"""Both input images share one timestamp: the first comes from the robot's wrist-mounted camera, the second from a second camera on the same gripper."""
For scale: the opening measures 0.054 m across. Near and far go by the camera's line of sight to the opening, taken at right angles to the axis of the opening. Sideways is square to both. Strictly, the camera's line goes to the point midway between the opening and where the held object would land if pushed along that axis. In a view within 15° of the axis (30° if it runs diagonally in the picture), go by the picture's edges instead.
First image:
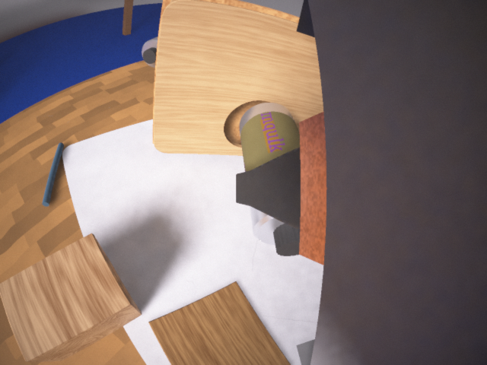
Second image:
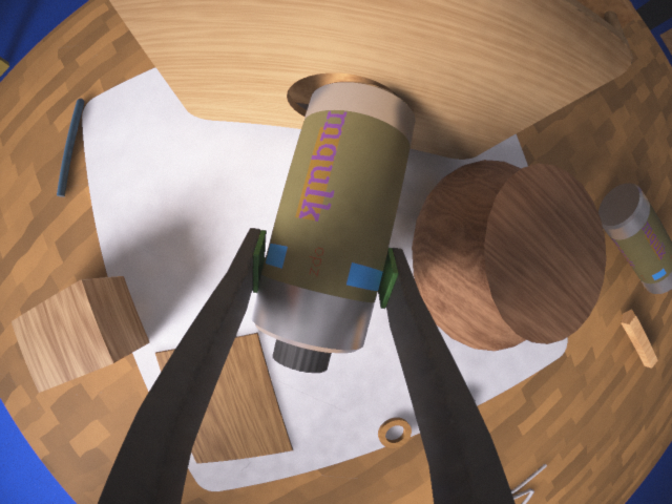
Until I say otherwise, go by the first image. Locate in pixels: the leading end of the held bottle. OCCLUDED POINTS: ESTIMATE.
(266, 124)
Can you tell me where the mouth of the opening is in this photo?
(254, 126)
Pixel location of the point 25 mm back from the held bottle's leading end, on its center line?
(271, 143)
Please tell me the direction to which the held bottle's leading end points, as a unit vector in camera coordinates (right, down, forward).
[-0.09, -0.79, 0.60]
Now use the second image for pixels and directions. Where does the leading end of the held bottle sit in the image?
(363, 108)
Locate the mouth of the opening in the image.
(344, 105)
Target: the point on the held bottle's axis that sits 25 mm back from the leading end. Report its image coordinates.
(350, 158)
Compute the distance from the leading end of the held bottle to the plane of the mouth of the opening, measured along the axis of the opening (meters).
0.0036 m
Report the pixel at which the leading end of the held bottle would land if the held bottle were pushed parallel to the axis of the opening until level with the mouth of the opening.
(364, 102)
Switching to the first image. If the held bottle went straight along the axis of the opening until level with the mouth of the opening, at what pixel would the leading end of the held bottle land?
(265, 121)
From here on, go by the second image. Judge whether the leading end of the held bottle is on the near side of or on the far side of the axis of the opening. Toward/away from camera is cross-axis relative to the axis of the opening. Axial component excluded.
Near side
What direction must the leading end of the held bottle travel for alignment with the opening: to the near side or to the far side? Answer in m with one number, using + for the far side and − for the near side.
0.0054
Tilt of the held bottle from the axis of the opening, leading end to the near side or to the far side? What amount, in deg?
Far side, 0.8 degrees
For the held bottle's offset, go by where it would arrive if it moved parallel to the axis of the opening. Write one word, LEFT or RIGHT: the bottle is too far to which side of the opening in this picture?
RIGHT
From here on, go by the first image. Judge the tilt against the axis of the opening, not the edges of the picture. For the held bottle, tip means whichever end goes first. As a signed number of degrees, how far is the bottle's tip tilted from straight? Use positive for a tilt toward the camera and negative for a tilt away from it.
-3.9°
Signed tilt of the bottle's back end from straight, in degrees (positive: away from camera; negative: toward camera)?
-3.9°
